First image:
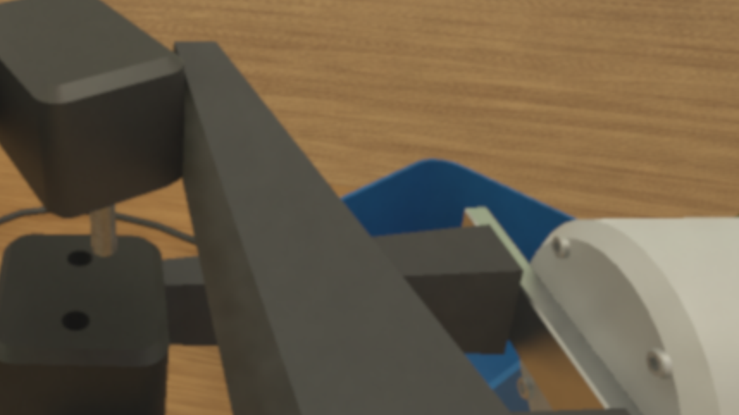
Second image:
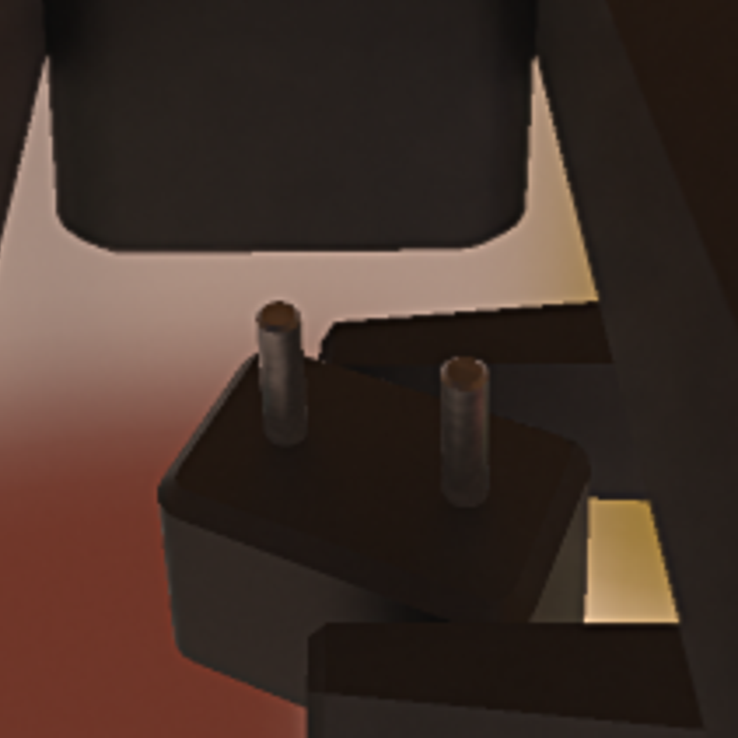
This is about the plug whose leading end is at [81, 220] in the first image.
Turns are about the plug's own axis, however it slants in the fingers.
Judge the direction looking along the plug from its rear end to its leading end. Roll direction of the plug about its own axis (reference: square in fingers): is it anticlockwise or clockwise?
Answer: anticlockwise

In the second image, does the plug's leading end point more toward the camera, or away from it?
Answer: toward

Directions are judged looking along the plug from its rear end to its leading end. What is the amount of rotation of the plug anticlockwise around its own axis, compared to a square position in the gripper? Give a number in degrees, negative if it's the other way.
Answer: +24
